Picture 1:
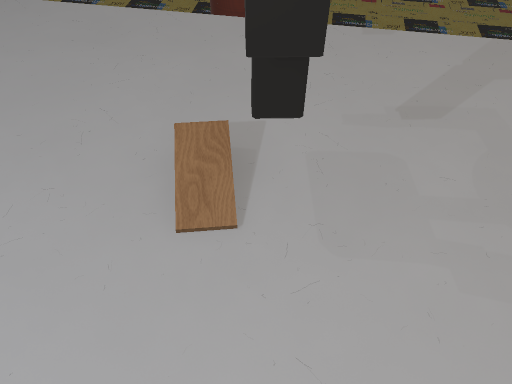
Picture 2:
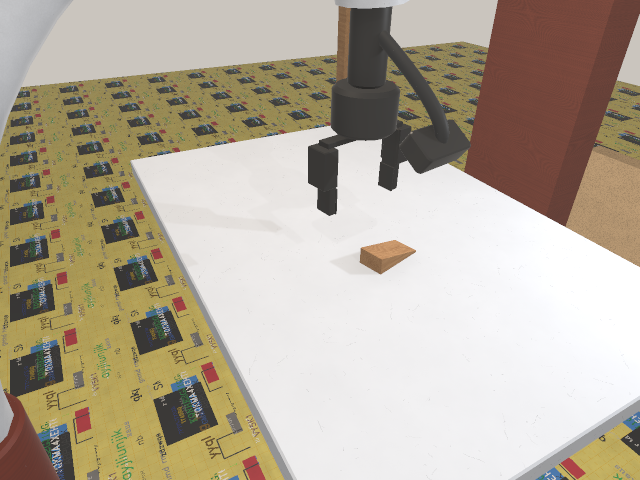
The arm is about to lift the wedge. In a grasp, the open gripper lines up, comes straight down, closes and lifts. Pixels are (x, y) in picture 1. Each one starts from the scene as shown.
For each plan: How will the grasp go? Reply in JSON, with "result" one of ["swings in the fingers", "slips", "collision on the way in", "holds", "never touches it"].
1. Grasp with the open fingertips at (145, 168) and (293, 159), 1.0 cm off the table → {"result": "holds"}
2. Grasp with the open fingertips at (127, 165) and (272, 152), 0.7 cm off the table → {"result": "holds"}
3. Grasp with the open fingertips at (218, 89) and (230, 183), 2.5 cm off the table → {"result": "never touches it"}
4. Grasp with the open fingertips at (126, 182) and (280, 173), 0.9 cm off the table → {"result": "holds"}
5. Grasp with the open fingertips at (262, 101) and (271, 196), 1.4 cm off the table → {"result": "never touches it"}
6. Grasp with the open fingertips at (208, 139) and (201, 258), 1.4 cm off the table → {"result": "collision on the way in"}
